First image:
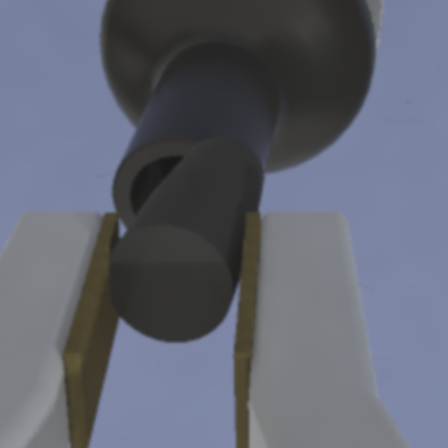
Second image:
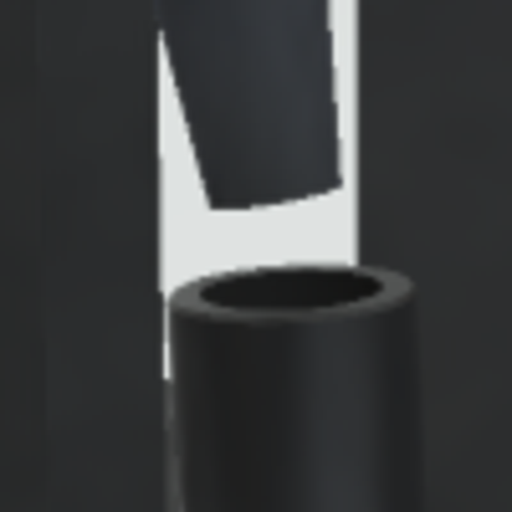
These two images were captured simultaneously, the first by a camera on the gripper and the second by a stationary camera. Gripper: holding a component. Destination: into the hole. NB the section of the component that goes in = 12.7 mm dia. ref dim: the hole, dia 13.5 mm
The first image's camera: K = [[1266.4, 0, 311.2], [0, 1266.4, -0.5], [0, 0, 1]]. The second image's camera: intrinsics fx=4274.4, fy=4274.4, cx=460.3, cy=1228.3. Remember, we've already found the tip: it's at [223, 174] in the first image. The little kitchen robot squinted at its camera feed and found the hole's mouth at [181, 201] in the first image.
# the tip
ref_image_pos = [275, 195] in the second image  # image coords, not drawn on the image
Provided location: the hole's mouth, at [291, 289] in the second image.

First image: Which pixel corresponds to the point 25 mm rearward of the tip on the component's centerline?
[173, 274]

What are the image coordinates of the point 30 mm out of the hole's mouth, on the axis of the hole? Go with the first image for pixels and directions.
[124, 354]

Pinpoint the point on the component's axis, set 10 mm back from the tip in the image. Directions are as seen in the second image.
[252, 59]

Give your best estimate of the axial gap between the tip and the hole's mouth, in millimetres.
4.9 mm

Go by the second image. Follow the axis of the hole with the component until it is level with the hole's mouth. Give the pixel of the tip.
[279, 261]

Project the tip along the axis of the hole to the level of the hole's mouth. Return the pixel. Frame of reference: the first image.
[230, 154]

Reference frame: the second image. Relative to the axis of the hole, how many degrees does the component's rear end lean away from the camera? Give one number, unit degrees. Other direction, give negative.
4

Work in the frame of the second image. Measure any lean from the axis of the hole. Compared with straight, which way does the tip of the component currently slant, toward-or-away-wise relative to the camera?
Toward the camera

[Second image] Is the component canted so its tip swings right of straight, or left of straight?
Right

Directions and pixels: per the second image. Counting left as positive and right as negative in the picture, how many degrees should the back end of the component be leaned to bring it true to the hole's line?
-7°

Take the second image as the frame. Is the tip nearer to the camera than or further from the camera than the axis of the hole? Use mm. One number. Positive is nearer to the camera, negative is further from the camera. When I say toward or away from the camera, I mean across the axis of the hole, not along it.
-9.9

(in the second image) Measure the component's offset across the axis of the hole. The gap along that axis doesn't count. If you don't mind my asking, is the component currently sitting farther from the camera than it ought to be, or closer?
farther
